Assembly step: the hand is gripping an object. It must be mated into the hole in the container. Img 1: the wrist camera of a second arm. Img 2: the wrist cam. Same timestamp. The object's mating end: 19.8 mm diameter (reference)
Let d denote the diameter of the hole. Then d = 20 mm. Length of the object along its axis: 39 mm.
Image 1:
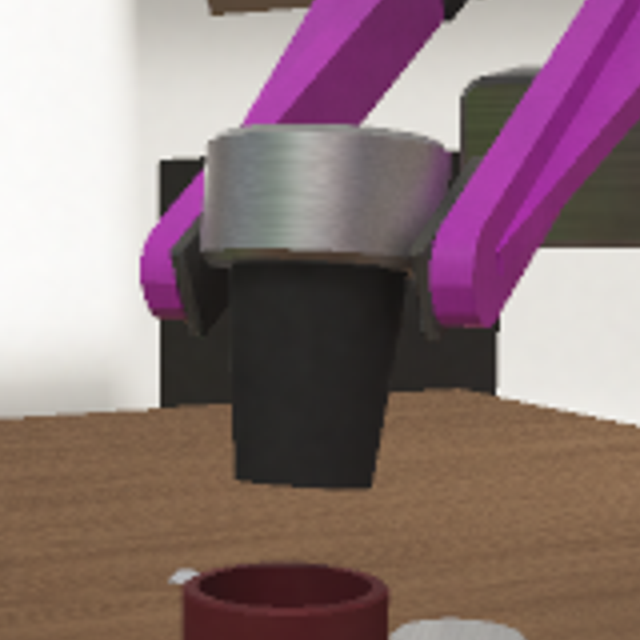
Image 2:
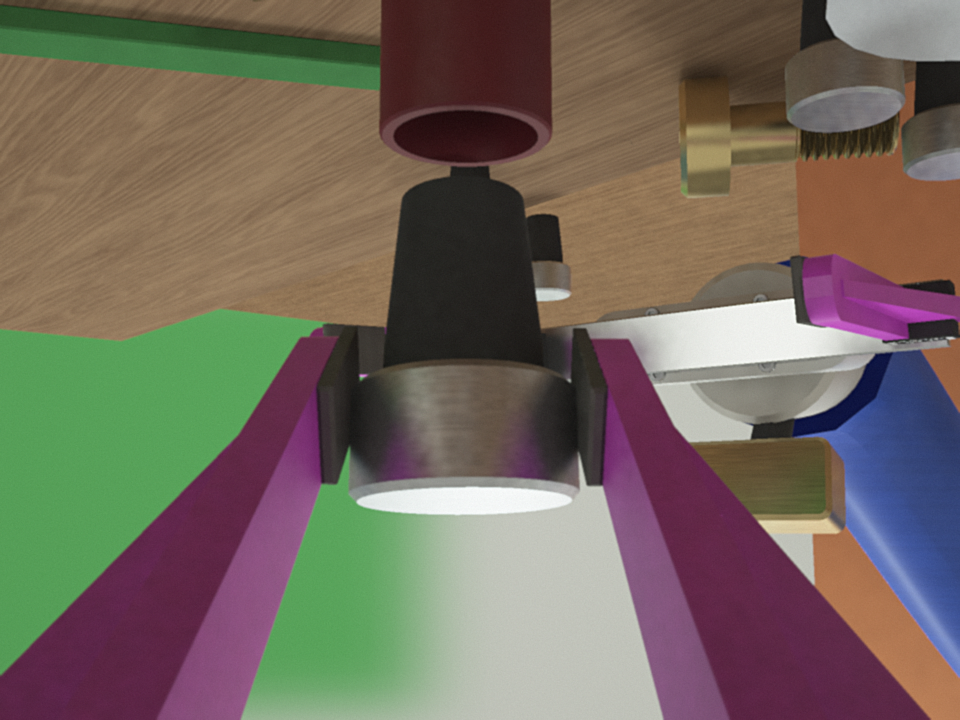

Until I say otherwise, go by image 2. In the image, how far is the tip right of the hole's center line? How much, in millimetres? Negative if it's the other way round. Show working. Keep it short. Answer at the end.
Tip at (462, 203), hole at (465, 138)
Gap along the axis ≈ 11.0 mm
Pushed straight in, it lands at (462, 123)
Its miss has a component of 3.0 px left
Scale that way ≈ 7.4 px/mm
Offset = 3.0 / 7.4 = 0.4 mm
Final answer: -0.4

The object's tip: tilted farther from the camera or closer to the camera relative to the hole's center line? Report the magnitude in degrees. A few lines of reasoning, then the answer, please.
If it were straight, the object would be seen about 73° from end-on
It's seen about 65° from end-on
Its back end leans 73 - 65 = 8° closer to the camera, so its tip points farther from the camera
Final answer: farther, 8°

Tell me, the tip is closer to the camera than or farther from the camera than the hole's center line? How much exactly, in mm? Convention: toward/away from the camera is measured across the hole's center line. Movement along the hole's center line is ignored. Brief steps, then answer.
Image 2: tip at (462, 203), hole at (465, 138)
Image 1: tip at (302, 483), hole at (284, 585)
Let g be the gap along the axis, d the offset away from image 2's camera, and s the offset to the right in image 2
s ≈ -0.4 mm
In image 2 it looks 8.3 mm out along the axis: 0.93 g + 0.36 d = 8.3
In image 1 it looks 11.9 mm out along the axis: 0.97 g - 0.22 d - 0.11 s = 11.9
Solving: g = 11.0 mm, d = -5.4 mm
Final answer: closer, 5.4 mm

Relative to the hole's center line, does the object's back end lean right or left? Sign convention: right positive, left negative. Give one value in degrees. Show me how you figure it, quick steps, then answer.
Tip at (462, 203)
30 mm back along its center line: (464, 429)
If it were straight, that would be at (461, 433)
The difference has a component of 2.2 px right
At about 8.03 px/mm, that's 2.2 / 8.03 = 0.3 mm
Its back end leans asin(0.3 / 30) = 1° that way, so its tip points left
Final answer: 1
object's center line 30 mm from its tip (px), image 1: (322, 222)
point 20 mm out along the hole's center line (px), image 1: (285, 412)
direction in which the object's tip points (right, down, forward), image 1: [-0.06, 0.99, 0.12]
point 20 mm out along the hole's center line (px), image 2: (465, 280)
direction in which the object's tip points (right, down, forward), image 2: [-0.01, -0.96, 0.27]
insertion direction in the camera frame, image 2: [0.00, -0.99, 0.13]
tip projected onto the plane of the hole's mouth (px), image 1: (302, 574)
